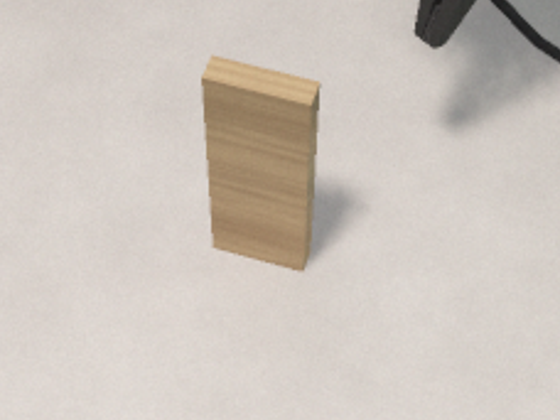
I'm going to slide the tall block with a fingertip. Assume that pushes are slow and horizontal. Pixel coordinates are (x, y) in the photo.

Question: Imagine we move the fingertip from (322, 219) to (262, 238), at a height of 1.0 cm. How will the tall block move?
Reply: It slides, and turns clockwise by about 30° (seen from above).
